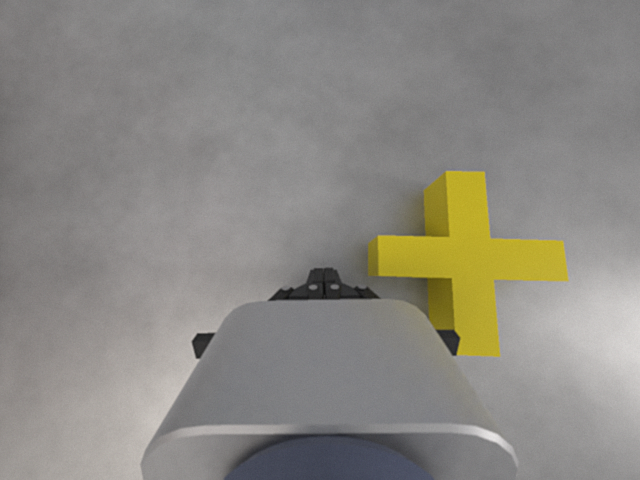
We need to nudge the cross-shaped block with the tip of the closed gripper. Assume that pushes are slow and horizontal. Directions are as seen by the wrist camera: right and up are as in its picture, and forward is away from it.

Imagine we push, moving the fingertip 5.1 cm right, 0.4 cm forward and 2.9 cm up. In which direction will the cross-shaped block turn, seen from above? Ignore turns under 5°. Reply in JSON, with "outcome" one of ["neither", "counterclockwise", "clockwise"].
{"outcome": "clockwise"}

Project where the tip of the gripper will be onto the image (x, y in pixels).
[397, 233]

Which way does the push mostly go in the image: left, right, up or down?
right
